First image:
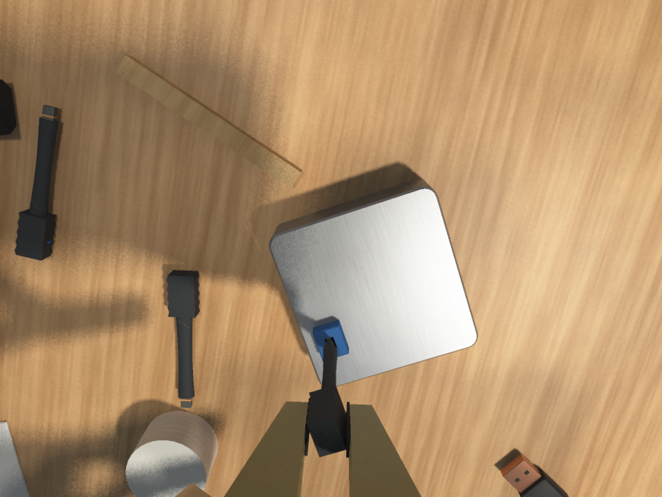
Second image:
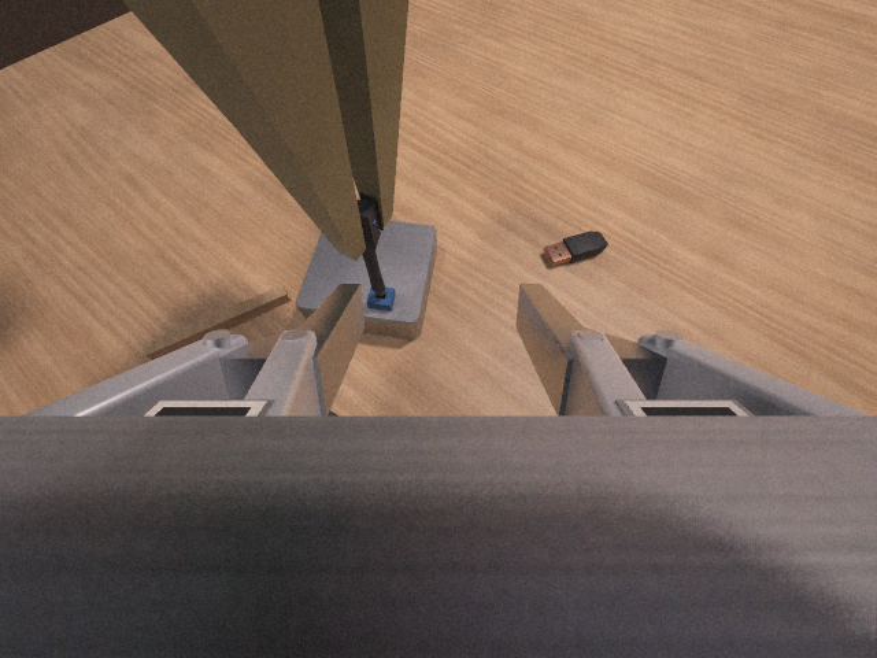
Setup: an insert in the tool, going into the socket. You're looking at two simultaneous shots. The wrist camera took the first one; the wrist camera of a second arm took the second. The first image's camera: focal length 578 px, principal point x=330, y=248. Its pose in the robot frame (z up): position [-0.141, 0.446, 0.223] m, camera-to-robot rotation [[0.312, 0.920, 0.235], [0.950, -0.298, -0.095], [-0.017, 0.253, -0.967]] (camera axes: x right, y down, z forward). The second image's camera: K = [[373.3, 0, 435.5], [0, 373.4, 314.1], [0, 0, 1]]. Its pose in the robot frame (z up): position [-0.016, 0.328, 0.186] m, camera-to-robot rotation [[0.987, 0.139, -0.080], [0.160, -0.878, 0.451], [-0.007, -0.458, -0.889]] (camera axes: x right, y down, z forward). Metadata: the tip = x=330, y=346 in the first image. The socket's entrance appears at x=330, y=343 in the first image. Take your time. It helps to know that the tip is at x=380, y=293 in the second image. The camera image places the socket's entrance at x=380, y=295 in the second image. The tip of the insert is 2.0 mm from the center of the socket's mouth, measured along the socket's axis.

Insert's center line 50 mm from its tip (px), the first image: x=327, y=419
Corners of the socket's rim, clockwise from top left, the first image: x=324, y=339, x=332, y=336, x=337, y=348, x=328, y=351
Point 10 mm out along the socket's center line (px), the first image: x=330, y=355
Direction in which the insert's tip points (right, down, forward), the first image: [0.02, -0.25, 0.97]
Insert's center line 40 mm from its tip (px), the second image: x=365, y=241
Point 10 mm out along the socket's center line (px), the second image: x=377, y=284
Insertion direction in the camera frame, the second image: [0.01, 0.46, 0.89]
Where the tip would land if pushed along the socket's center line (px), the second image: x=380, y=295
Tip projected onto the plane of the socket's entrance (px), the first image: x=330, y=343

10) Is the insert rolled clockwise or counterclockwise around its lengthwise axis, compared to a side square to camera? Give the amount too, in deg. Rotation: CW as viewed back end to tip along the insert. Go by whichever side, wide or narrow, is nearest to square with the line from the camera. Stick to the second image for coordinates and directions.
Can't tell exactly from this view: probably between 47° clockwise and 4° clockwise. I'd look again from closer, or from another side.

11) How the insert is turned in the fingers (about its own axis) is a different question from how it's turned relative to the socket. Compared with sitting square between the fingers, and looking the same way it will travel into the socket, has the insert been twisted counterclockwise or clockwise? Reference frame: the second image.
counterclockwise

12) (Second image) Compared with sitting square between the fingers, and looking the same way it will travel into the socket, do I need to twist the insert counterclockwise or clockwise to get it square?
clockwise

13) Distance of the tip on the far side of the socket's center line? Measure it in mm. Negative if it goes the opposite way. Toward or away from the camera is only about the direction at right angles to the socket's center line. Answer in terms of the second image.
0.0

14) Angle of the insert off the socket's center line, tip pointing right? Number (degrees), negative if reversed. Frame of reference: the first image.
0

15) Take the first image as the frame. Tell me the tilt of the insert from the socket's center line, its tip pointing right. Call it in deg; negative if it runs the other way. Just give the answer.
0
